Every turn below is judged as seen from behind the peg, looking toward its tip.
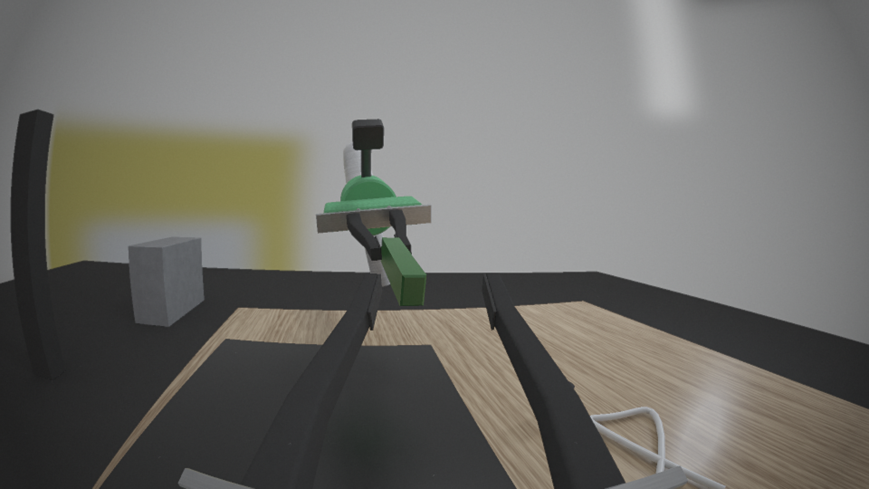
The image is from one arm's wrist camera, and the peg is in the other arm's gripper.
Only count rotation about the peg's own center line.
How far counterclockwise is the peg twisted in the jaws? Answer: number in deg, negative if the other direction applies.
+7
